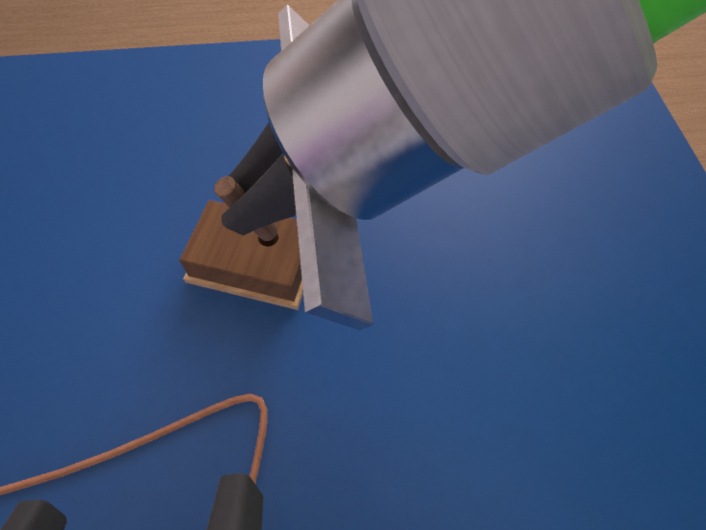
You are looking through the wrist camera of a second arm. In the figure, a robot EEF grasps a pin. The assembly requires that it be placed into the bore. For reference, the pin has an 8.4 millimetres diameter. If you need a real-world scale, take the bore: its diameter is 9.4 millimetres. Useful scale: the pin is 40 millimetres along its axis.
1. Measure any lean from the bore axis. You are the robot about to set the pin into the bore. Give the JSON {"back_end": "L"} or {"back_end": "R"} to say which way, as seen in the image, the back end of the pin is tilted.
{"back_end": "L"}
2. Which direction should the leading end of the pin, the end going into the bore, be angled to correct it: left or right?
left
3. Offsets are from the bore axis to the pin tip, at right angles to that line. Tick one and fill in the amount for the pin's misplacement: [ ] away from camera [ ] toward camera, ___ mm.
Toward camera, 3 mm
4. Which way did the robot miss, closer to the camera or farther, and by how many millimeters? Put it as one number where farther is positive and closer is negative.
-3 mm
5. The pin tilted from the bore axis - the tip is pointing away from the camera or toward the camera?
Away
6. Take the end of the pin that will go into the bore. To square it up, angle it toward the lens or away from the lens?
Toward the lens
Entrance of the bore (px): [268, 237]
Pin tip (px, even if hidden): [268, 232]
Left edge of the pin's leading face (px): [261, 235]
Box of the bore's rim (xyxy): [258, 229, 278, 246]
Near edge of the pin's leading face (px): [270, 239]
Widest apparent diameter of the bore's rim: 21 px
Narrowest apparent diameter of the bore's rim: 17 px
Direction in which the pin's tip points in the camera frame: [0.26, 0.35, 0.90]
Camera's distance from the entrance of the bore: 22.4 cm
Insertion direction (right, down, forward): [-0.01, 0.48, 0.88]
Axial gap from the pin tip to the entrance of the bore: 9 mm
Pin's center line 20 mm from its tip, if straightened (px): [262, 205]
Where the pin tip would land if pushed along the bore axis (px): [271, 243]
